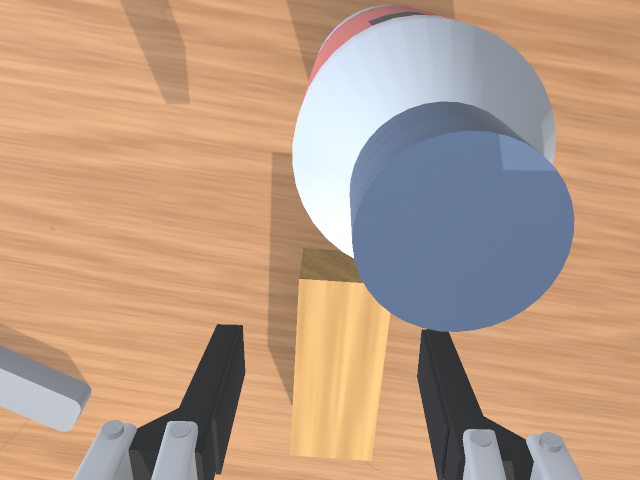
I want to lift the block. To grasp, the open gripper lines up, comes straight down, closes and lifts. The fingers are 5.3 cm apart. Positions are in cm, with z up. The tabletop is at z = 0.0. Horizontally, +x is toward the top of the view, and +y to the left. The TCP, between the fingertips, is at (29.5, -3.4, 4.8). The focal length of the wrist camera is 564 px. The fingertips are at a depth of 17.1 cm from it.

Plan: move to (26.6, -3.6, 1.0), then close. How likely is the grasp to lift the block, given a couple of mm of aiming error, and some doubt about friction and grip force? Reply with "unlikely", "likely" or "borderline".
likely

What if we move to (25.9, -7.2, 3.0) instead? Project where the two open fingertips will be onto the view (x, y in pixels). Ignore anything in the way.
(363, 403) and (512, 407)

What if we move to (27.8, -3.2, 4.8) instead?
(240, 393) and (408, 397)
